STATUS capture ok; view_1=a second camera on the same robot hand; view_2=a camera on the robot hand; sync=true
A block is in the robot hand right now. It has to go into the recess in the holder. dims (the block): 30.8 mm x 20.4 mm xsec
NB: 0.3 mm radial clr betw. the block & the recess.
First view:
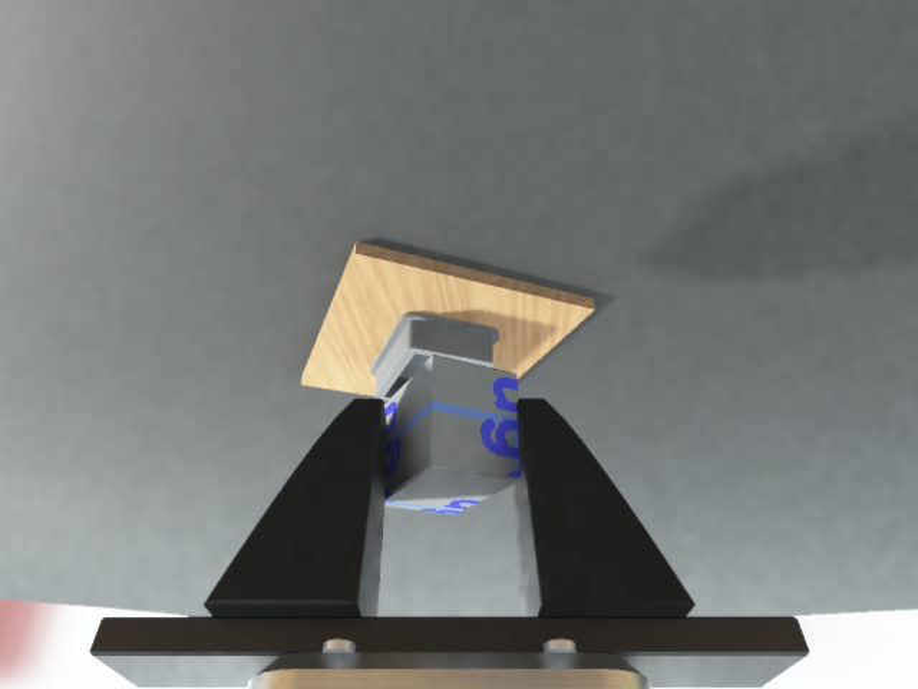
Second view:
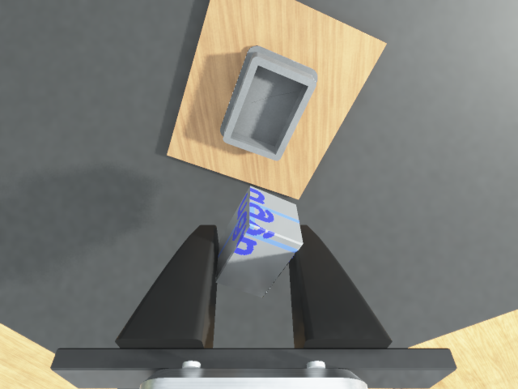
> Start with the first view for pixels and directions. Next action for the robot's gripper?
Turn the block 4.3° anticlockwise, as seen from its rear end. Move the block 3.7 mm to the left and 39.3 mm away from the viewer. Then push it straight in.
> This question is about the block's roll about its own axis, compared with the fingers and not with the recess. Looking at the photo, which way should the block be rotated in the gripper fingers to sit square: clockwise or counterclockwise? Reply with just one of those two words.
counterclockwise
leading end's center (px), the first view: [444, 390]
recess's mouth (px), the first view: [431, 382]
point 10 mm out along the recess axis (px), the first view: [430, 412]
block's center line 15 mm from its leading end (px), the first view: [444, 452]
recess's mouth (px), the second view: [267, 113]
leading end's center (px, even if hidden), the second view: [256, 222]
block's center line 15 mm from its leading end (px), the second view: [256, 246]
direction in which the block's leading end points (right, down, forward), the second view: [0.00, -0.56, 0.83]
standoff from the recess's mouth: 21.3 mm
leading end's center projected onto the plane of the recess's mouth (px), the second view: [255, 194]
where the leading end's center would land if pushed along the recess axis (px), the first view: [445, 313]
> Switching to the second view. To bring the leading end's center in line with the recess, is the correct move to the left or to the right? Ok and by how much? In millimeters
right, 6.5 mm
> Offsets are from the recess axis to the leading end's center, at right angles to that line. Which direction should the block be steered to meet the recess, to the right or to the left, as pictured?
It should be steered to the right.
